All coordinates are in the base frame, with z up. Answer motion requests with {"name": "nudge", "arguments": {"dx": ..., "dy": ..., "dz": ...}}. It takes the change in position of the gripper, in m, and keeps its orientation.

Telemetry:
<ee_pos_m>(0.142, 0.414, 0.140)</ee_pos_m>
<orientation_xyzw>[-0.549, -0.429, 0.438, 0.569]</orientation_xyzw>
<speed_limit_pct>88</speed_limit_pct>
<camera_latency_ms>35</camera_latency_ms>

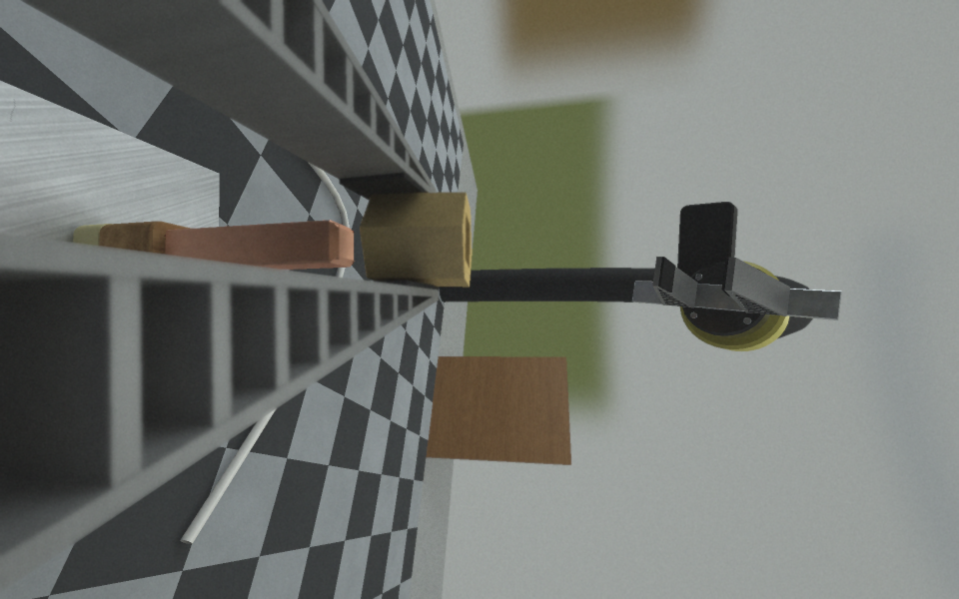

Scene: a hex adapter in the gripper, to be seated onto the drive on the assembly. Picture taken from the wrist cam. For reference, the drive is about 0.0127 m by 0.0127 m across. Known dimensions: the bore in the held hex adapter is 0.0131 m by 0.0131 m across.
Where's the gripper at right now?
(0.142, 0.414, 0.140)
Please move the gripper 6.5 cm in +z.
{"name": "nudge", "arguments": {"dx": 0.000, "dy": 0.000, "dz": 0.065}}
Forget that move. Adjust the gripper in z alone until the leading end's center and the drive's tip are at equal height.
{"name": "nudge", "arguments": {"dx": 0.000, "dy": 0.000, "dz": -0.012}}
